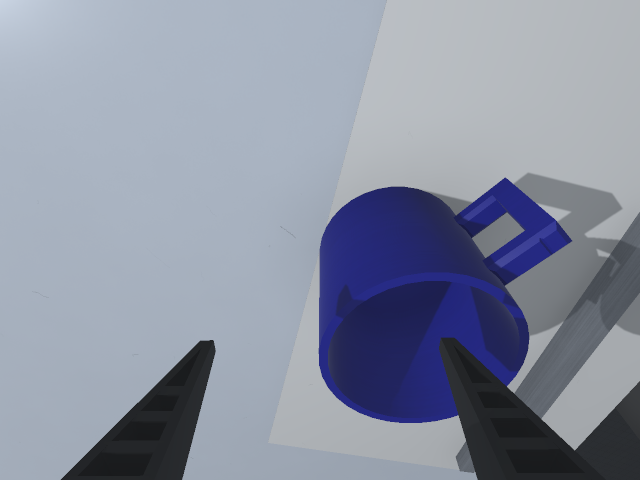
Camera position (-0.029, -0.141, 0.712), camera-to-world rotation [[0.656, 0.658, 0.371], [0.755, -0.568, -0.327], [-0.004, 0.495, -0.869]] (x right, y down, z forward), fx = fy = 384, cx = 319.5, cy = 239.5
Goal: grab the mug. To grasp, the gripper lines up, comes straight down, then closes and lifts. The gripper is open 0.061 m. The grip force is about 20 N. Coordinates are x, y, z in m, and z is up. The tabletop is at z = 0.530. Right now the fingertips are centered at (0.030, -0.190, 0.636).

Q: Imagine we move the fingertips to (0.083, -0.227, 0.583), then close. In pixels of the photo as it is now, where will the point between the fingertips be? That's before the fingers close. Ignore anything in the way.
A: (339, 363)

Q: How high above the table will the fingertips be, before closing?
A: 0.053 m

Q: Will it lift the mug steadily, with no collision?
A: Yes
